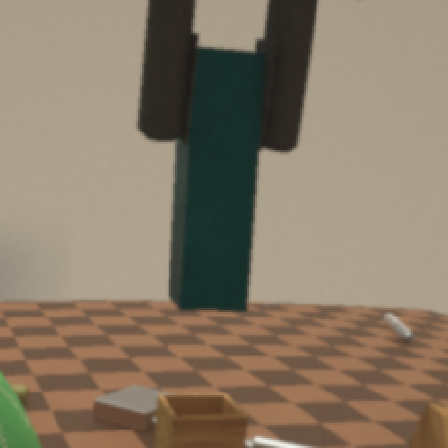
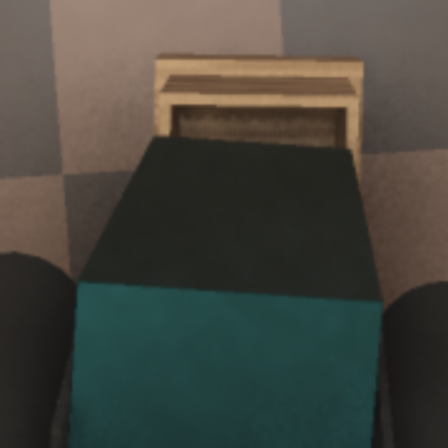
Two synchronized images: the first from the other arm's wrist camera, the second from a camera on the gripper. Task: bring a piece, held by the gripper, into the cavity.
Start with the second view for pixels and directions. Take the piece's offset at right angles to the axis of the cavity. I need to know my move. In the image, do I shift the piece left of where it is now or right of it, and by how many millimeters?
Right of it, 1.2 mm
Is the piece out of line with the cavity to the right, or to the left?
left
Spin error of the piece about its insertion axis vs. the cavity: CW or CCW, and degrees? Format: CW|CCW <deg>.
CW 3
